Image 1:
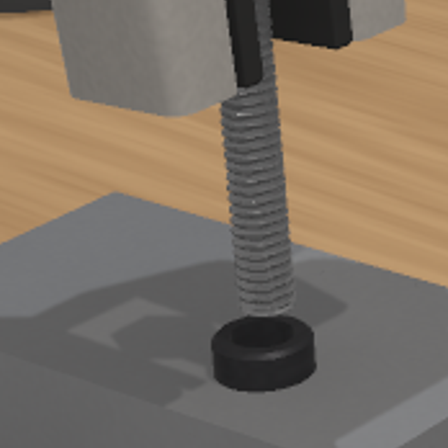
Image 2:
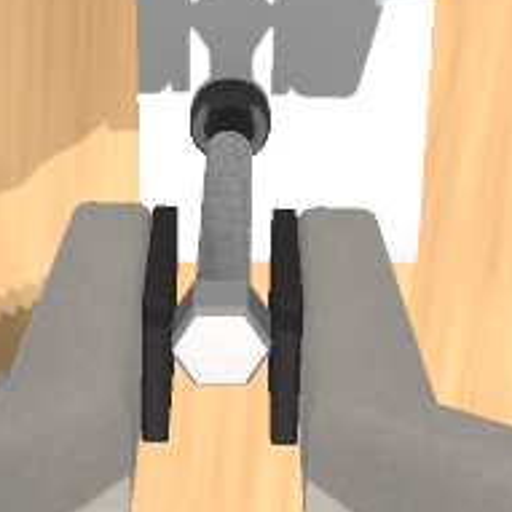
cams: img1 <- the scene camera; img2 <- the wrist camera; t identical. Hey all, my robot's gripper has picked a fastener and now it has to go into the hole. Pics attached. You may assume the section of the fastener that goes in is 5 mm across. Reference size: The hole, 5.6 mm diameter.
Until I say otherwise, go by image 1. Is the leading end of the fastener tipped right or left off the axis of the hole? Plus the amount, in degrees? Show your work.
Leading end at (267, 305)
10 mm back along its center line: (257, 196)
If it were straight, that would be at (258, 196)
The difference has a component of 0.8 px left
At about 12.19 px/mm, that's 0.8 / 12.19 = 0.1 mm
Its tail end leans asin(0.1 / 10) = 1° that way, so its leading end points right
Final answer: 1° right
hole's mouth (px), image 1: (262, 333)
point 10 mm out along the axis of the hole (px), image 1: (252, 225)
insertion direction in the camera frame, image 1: [0.03, 0.92, 0.39]
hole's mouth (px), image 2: (229, 129)
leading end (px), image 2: (229, 150)
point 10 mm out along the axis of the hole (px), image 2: (228, 177)
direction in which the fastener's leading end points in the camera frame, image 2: [0.01, -0.40, 0.92]
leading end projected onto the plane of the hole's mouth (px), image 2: (229, 137)
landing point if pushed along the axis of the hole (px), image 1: (270, 336)
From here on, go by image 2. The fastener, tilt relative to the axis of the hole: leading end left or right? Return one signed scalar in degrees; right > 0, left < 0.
1
